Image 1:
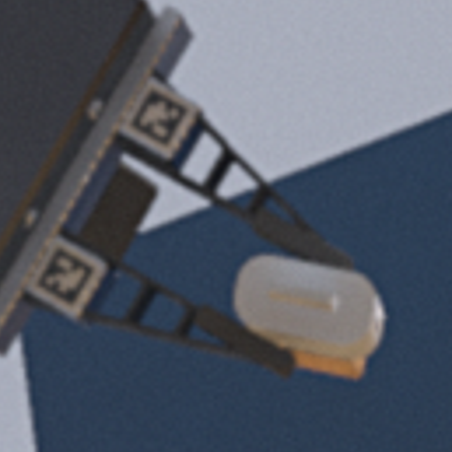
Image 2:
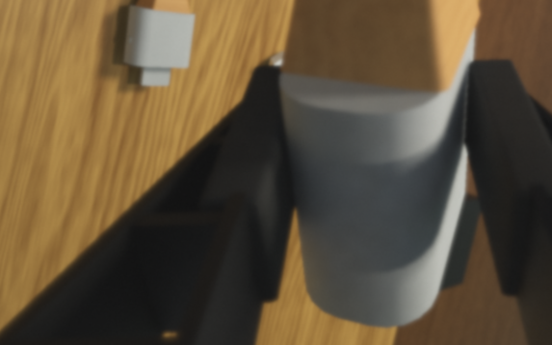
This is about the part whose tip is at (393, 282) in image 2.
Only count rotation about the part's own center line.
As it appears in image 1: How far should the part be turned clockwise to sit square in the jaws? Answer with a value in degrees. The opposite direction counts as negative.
18

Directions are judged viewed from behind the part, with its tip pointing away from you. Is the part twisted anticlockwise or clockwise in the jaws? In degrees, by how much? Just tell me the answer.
Clockwise, 18°
